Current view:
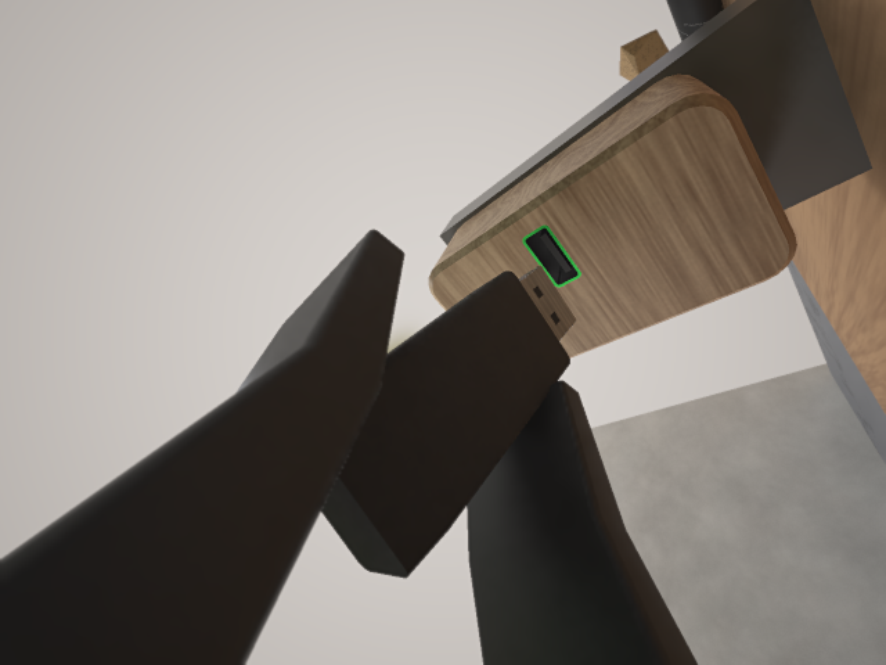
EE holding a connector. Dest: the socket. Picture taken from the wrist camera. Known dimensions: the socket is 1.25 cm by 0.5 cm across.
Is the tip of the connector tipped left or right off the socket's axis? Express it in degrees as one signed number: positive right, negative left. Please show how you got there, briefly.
Tip at (549, 297)
50 mm back along its center line: (347, 495)
If it were straight, that would be at (501, 592)
The difference has a component of 168.8 px left
At about 10.44 px/mm, that's 168.8 / 10.44 = 16.2 mm
Its rear end leans asin(16.2 / 50) = 19° that way, so its tip points right
Final answer: 19
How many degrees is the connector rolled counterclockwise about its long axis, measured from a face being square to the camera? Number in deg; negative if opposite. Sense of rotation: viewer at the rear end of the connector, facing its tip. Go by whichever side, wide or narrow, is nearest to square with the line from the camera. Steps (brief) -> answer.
Across its tip, its midline runs from (531, 269) to (567, 324)
Square to the camera, that would run from (526, 274) to (573, 320)
So it's rolled about 15° clockwise
Final answer: -15
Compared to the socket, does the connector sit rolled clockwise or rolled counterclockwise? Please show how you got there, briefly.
Across its tip, its midline runs from (531, 269) to (567, 324)
Matched to the socket, that would run from (533, 268) to (565, 325)
So it's rolled about 4° counterclockwise
Final answer: Counterclockwise
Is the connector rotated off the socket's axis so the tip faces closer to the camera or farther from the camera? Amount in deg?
5° farther
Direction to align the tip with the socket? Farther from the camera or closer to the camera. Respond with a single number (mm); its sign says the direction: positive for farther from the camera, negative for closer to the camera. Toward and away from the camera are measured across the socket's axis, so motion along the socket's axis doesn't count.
-1.7
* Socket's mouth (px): (551, 257)
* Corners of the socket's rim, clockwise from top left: (524, 240), (545, 226), (579, 274), (558, 285)
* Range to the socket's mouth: 8.7 cm
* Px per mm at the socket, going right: 5.1
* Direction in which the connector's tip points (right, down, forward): [0.58, -0.45, 0.68]
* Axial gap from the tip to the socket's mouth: 12.2 mm
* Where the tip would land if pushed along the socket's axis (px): (555, 265)
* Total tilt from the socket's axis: 19°
